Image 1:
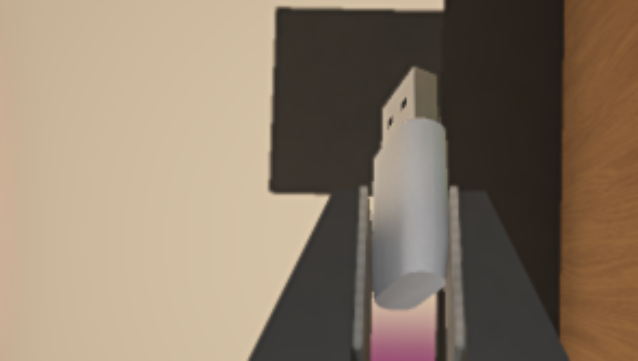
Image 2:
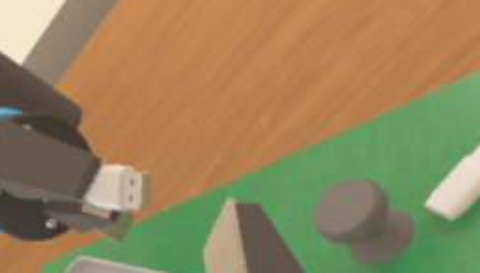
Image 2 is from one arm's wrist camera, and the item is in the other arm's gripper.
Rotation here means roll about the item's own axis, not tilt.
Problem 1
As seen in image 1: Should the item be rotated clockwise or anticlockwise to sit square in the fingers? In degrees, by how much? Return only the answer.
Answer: anticlockwise, 28 deg

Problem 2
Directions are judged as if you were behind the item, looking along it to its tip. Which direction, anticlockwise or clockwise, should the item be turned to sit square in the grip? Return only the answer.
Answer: anticlockwise
